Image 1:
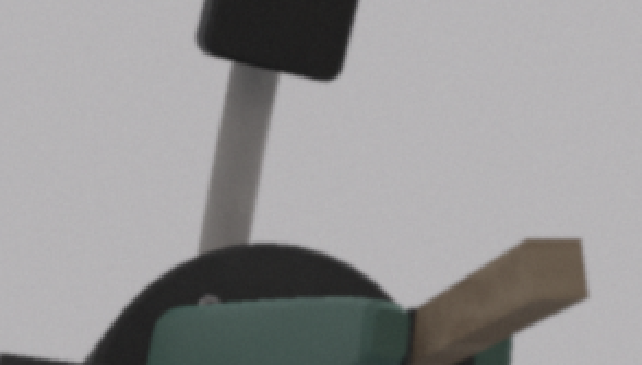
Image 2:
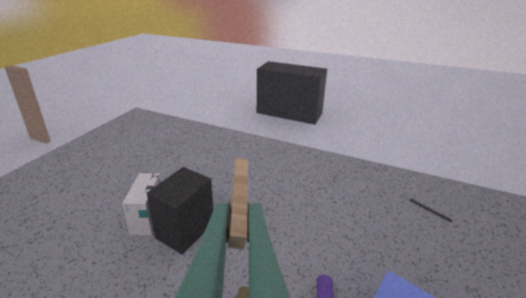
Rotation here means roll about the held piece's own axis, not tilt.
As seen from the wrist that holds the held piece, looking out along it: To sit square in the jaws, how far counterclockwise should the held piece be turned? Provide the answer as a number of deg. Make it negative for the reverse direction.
11.0

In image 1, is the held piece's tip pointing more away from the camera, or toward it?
Toward
